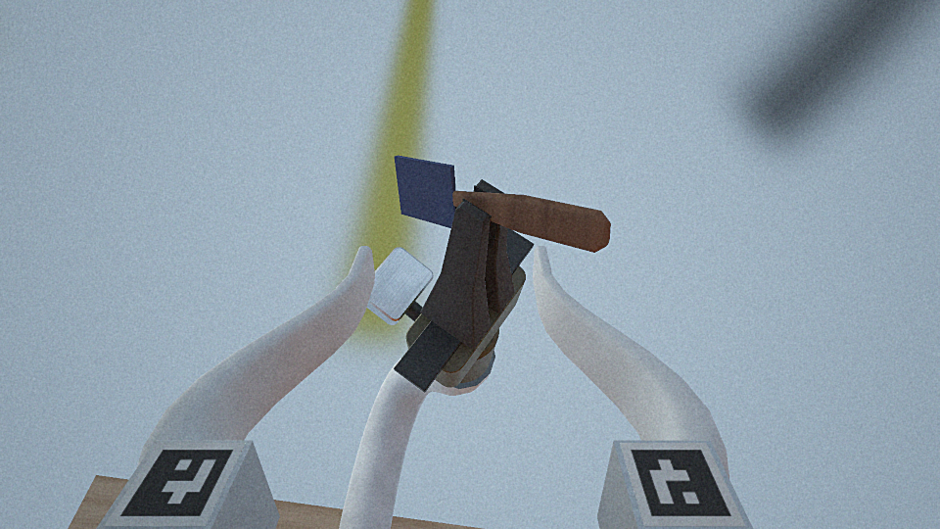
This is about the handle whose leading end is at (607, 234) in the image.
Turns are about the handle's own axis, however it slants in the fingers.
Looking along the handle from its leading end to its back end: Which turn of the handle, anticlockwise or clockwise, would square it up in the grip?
anticlockwise
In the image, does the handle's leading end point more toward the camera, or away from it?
toward
